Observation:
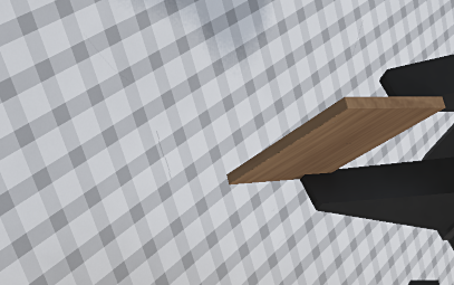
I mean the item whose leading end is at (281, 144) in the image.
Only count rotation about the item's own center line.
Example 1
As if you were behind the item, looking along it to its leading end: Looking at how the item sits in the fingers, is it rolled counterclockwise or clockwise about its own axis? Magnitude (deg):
Counterclockwise, 17°
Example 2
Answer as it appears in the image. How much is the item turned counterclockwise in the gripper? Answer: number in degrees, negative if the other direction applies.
-17
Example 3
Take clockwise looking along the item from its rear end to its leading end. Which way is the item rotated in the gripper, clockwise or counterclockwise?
Counterclockwise
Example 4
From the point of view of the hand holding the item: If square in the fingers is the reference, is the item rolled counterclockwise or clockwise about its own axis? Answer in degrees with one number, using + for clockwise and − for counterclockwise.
-17
